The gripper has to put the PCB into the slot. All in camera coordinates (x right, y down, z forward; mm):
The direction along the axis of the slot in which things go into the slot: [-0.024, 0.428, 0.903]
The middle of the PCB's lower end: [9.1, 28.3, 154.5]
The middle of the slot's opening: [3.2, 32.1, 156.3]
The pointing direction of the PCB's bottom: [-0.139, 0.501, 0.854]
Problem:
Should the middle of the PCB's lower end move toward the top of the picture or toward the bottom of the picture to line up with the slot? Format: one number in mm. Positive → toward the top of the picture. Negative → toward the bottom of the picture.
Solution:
-3
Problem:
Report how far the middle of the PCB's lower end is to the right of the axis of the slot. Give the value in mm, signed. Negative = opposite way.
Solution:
6
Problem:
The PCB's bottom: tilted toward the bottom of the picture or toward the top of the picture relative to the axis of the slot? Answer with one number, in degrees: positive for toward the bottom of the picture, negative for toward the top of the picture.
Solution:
5
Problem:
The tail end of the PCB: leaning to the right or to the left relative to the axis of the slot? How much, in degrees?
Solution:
7 deg right
